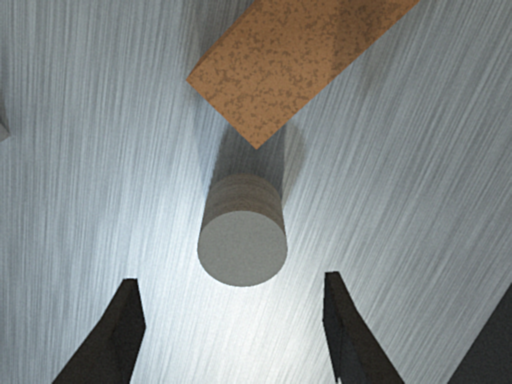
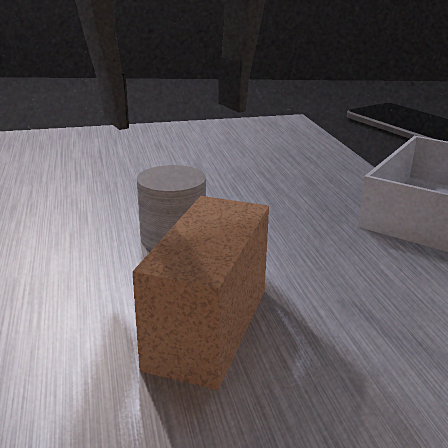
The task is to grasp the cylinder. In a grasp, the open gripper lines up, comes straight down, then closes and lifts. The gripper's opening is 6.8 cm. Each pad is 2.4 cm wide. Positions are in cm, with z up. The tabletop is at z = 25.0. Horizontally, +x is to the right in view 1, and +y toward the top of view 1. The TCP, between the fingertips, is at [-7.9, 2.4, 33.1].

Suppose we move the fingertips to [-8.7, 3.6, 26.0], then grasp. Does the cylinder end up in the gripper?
Yes
